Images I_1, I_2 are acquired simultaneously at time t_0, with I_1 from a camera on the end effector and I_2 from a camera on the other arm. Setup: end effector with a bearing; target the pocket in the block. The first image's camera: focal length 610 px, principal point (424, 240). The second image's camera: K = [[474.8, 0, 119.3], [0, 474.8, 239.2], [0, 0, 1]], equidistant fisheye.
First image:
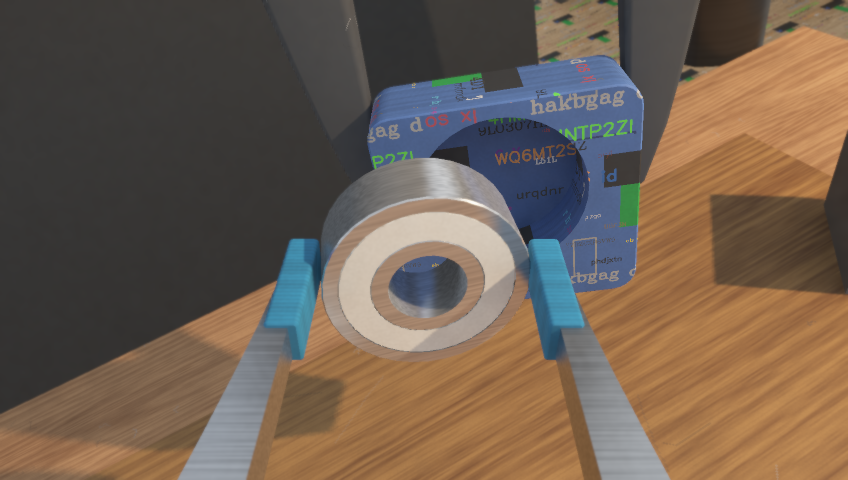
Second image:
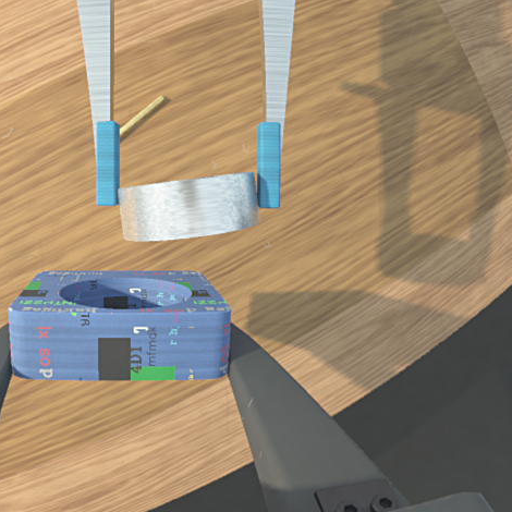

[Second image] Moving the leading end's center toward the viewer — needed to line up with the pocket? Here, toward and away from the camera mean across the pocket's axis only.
no

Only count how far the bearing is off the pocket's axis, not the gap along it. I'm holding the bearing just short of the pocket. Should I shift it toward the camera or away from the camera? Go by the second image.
I should shift it away from the camera.

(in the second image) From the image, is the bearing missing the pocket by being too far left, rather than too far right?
No

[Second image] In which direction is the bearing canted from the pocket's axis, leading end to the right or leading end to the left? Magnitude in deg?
right, 8°
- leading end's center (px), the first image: (418, 243)
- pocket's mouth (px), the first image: (502, 197)
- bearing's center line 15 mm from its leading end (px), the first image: (427, 285)
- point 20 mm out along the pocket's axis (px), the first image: (511, 242)
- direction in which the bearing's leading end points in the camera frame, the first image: [-0.14, -0.57, 0.81]
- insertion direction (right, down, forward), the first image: [0.00, -0.57, 0.82]
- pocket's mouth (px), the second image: (125, 291)
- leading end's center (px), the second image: (191, 229)
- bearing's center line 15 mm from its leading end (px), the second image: (185, 182)
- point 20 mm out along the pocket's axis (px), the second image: (125, 231)
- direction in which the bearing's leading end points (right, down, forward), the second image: [0.14, 0.99, 0.10]
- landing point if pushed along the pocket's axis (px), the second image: (190, 293)
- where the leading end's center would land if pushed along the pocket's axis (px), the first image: (418, 196)
